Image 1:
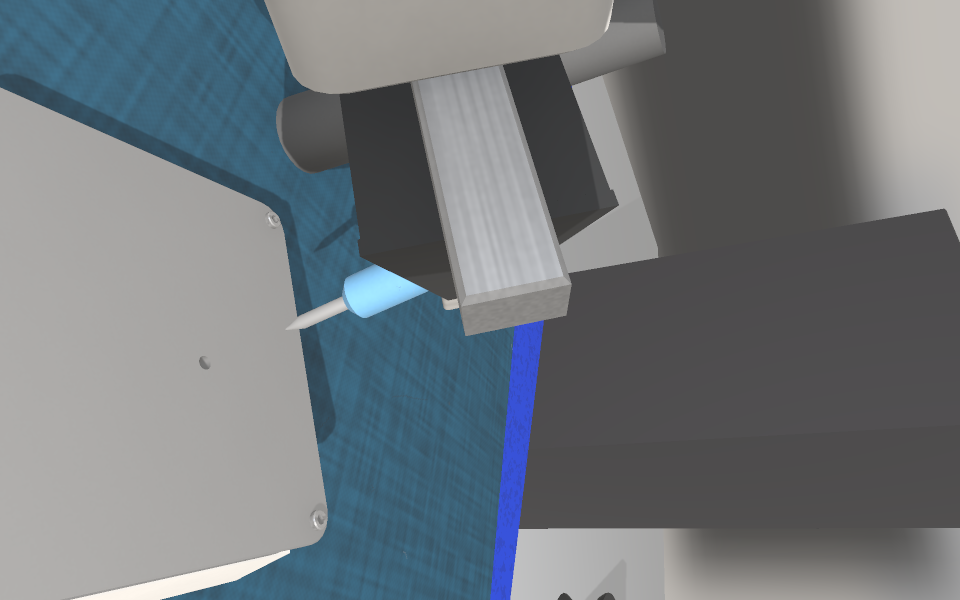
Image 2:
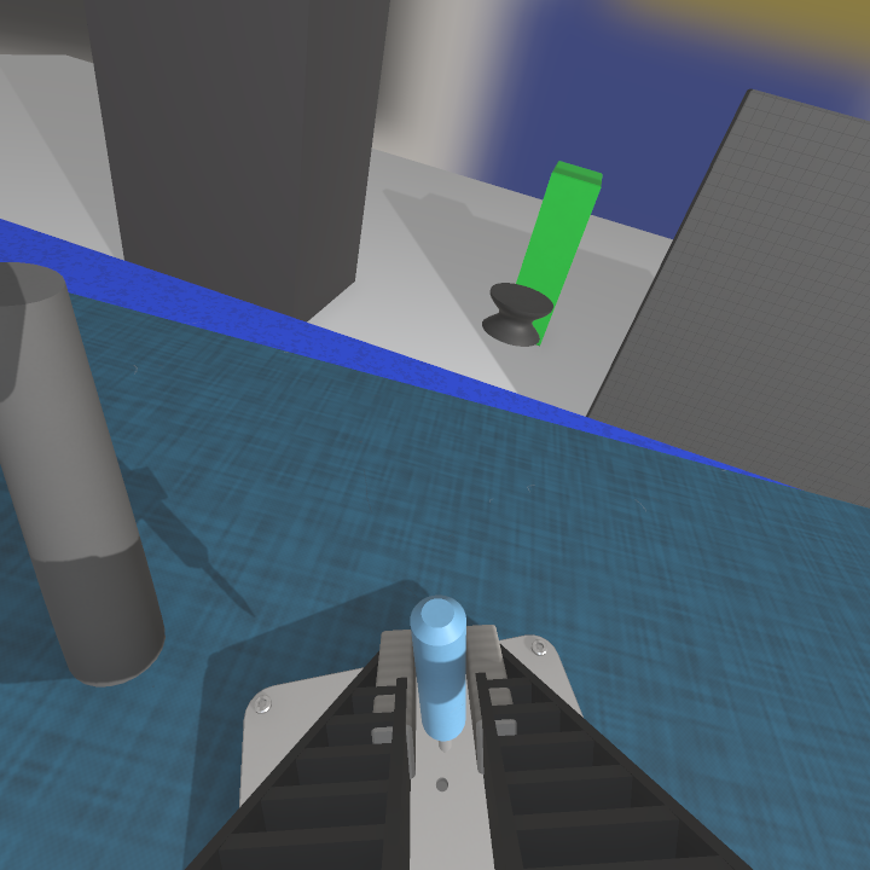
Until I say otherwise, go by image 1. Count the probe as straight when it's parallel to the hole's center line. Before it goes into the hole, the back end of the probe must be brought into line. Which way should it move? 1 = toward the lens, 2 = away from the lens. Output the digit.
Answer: 1
